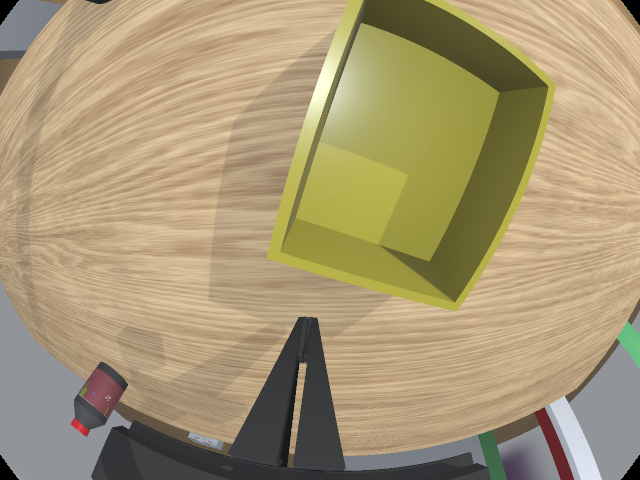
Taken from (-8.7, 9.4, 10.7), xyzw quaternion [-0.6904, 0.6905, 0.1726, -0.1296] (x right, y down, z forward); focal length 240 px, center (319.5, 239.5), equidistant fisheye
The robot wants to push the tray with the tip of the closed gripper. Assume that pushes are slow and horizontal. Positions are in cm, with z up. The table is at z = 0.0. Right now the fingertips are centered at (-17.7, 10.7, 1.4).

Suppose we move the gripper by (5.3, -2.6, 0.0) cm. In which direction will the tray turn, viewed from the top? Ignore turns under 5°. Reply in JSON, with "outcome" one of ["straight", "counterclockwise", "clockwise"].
{"outcome": "straight"}

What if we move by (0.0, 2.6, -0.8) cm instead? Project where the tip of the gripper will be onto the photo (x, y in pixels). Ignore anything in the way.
(265, 308)
